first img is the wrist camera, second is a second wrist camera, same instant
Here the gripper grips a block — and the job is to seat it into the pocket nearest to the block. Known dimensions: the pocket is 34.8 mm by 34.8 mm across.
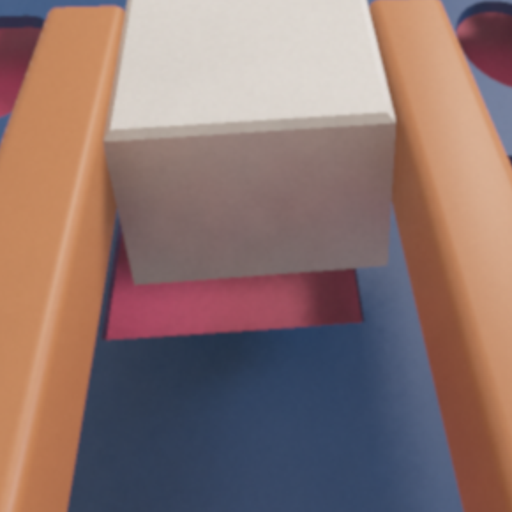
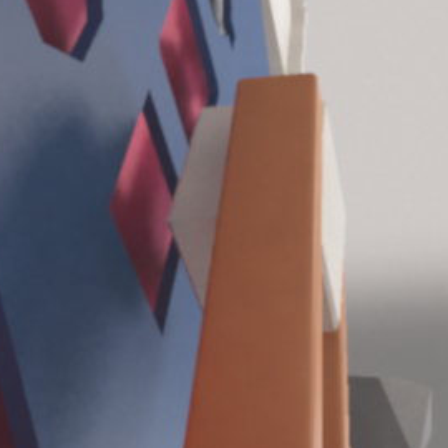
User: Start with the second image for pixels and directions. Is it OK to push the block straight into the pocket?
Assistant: Not yet. Tilt the block's tail end 2° away from the camera, pivoting on its leading end. Move the block 3 mm up in the image and 3 mm towards the camera. Then slide it straight in.
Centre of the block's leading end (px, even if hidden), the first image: (259, 190)
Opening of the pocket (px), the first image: (234, 235)
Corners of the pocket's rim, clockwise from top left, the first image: (127, 165), (338, 154), (364, 322), (101, 340)
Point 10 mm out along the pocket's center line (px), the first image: (230, 186)
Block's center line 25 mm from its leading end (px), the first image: (248, 48)
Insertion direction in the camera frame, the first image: [-0.01, 0.82, 0.58]
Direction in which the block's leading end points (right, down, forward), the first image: [0.01, 0.79, 0.61]
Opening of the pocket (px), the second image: (155, 211)
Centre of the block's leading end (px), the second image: (203, 221)
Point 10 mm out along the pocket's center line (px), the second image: (205, 207)
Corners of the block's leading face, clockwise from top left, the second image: (198, 114), (231, 221), (208, 331), (166, 220)
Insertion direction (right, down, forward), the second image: [-1.00, 0.08, 0.06]
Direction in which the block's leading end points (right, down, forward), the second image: [-0.99, 0.07, 0.10]
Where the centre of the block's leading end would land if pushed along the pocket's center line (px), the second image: (161, 224)
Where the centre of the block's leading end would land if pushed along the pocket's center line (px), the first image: (261, 233)

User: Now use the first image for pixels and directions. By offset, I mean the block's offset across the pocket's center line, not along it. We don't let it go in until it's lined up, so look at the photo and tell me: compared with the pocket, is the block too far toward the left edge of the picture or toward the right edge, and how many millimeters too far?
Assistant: Toward the right edge, 4 mm
